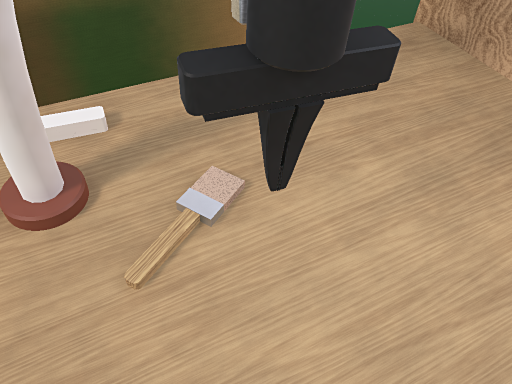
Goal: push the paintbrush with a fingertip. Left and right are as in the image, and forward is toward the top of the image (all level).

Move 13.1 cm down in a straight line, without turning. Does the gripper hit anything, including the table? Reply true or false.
true
